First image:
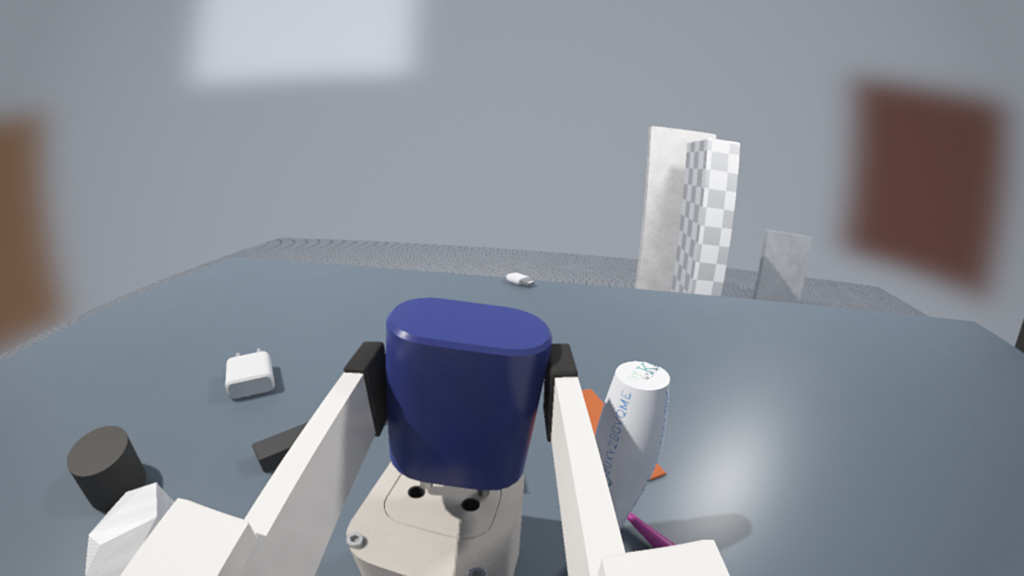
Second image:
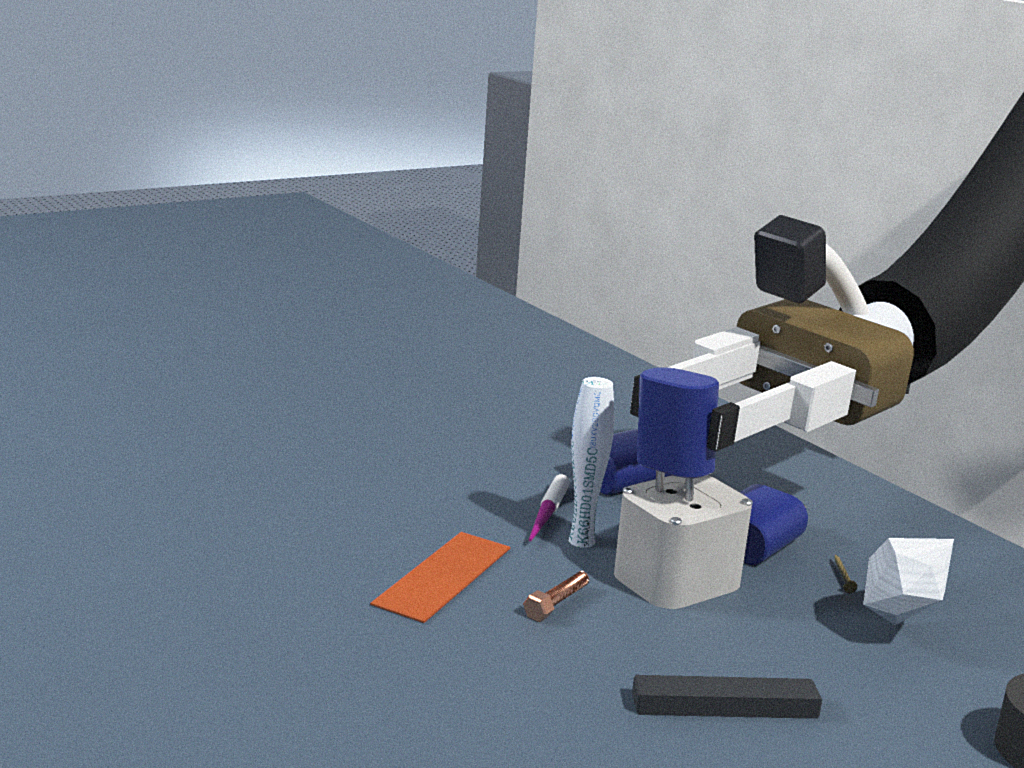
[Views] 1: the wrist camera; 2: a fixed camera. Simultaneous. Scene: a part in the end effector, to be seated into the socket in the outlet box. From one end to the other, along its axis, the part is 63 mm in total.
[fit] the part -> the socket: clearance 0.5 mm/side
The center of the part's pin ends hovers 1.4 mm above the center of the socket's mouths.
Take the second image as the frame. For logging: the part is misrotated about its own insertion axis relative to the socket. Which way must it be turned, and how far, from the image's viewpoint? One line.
clockwise 12 degrees
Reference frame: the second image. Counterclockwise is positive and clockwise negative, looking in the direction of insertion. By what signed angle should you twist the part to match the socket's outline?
-12°
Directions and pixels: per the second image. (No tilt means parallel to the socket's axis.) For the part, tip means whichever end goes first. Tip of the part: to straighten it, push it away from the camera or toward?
Away
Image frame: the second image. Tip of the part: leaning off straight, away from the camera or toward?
Toward
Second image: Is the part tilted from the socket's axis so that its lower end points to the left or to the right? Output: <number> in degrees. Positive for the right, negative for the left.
4
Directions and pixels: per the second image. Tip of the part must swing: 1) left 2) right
1
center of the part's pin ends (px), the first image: [454, 489]
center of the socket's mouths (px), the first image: [442, 498]
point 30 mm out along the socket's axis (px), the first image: [435, 430]
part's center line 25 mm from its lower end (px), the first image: [459, 436]
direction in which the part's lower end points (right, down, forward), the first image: [-0.14, 0.93, 0.34]
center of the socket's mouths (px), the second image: [683, 498]
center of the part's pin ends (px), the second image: [674, 495]
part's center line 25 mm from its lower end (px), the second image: [676, 449]
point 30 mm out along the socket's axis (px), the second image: [690, 445]
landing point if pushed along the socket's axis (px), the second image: [673, 497]
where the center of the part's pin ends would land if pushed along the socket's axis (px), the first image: [454, 492]
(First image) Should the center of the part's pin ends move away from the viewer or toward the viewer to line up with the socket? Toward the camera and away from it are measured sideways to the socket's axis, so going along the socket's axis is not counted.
toward
